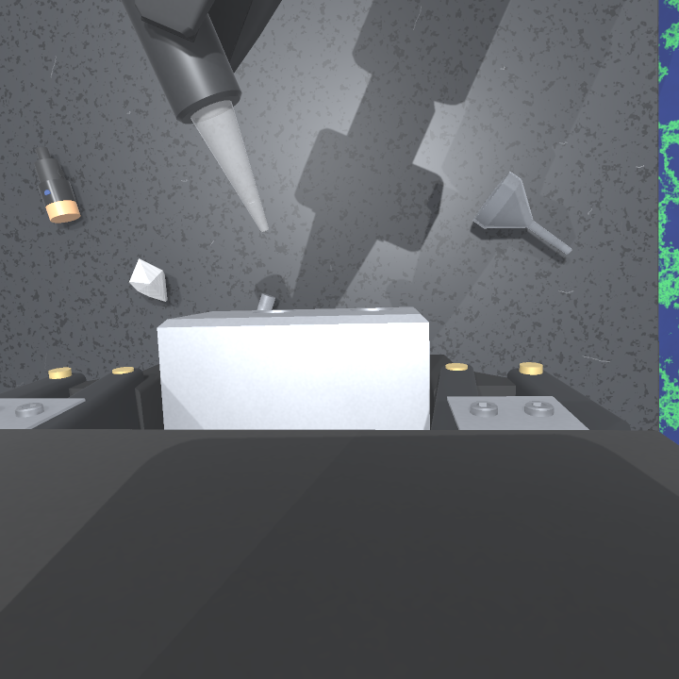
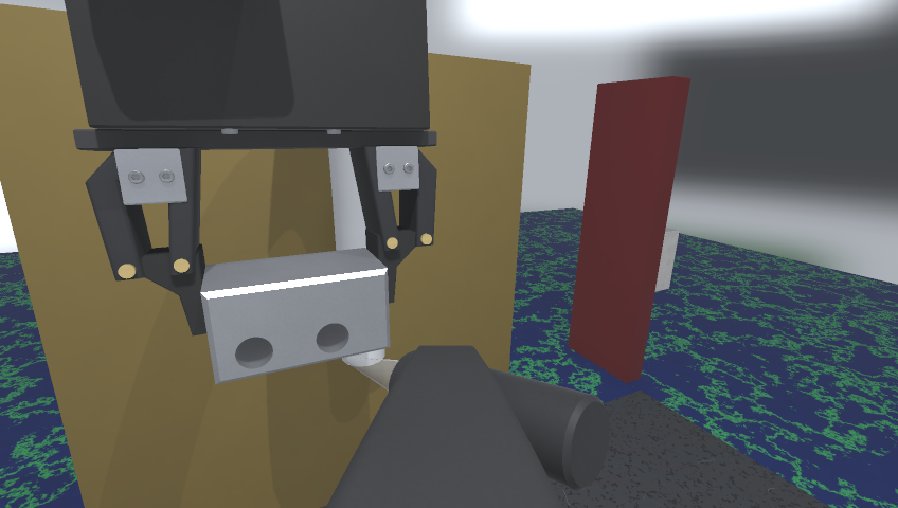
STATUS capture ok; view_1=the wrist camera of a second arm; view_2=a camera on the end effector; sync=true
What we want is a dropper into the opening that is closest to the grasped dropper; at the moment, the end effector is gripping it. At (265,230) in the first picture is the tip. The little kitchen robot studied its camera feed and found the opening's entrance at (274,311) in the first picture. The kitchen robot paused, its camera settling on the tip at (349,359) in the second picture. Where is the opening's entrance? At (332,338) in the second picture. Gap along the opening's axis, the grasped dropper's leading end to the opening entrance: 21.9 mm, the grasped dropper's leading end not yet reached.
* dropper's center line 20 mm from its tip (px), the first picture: (232,157)
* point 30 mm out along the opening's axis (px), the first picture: (269,200)
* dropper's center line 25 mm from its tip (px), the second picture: (395,376)
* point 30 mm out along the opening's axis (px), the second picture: (351,378)
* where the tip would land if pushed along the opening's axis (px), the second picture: (335,332)
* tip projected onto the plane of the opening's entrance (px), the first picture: (268,312)
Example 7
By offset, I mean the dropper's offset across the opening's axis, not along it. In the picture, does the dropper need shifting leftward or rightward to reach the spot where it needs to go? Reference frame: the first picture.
It needs shifting rightward.
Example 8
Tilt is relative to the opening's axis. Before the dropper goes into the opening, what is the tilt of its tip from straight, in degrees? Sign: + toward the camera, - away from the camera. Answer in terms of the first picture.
-7°
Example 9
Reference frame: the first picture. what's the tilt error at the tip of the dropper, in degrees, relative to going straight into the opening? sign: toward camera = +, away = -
-7°
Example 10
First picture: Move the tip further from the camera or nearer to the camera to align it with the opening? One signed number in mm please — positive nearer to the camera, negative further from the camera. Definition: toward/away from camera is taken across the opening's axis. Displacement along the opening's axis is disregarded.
-2
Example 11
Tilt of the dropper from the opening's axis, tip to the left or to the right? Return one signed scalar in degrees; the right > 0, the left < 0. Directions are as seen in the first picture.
22
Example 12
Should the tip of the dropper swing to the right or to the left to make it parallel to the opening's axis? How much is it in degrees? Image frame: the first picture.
22° left
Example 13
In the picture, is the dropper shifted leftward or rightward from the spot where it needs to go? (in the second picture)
It's shifted rightward.
